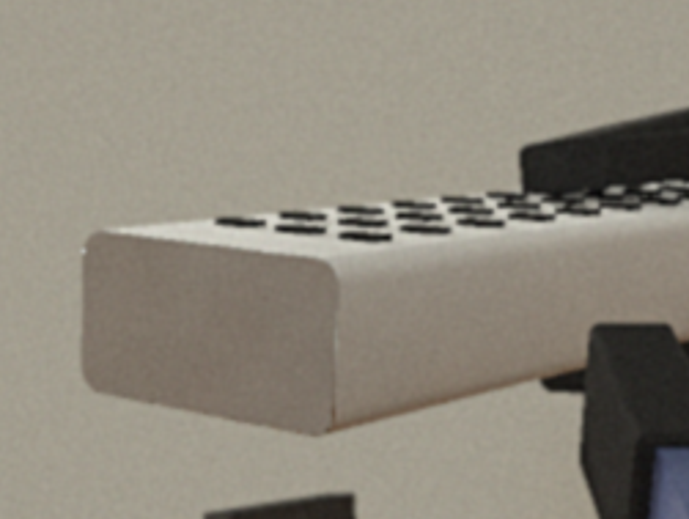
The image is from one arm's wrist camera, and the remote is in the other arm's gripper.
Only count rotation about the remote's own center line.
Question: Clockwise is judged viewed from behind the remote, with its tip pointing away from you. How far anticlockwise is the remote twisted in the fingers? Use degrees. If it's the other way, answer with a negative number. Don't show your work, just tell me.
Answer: 9.5
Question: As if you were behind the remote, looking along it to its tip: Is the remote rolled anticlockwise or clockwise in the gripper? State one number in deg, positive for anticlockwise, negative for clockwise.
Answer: 9.5
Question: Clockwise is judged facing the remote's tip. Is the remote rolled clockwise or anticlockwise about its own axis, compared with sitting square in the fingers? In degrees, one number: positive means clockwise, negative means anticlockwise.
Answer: 9.5
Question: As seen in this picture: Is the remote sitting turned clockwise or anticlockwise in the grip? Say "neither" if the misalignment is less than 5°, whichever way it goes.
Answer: clockwise
